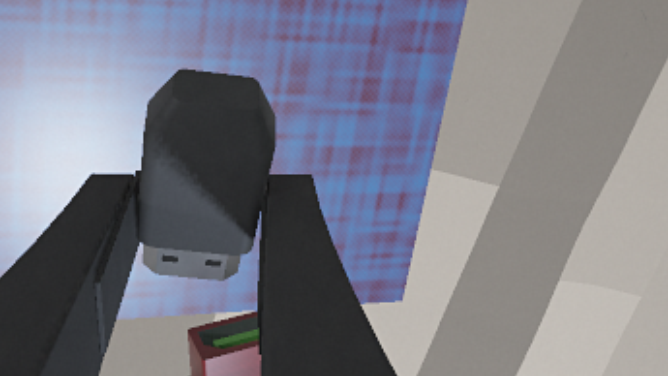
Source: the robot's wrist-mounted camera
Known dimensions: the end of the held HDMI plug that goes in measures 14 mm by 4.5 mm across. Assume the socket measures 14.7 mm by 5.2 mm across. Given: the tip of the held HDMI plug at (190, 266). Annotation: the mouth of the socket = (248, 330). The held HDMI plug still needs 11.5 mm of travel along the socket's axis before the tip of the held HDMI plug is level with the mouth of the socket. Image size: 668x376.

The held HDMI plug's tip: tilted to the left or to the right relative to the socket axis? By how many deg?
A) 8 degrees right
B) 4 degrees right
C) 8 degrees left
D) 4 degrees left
C
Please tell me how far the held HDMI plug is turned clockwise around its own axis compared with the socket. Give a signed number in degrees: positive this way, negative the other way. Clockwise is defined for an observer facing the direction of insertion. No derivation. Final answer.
21
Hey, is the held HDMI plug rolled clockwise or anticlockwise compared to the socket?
Clockwise
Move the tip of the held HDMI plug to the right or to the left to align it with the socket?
Right
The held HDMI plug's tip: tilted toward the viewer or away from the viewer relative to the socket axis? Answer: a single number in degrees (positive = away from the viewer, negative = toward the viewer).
18
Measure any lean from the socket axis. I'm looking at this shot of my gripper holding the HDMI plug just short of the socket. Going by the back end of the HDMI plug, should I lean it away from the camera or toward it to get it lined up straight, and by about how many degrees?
Away from the camera, 18°
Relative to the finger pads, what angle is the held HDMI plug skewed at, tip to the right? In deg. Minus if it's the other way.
-9
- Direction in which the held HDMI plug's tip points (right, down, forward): [-0.15, 0.66, 0.73]
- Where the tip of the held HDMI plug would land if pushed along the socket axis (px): (194, 327)
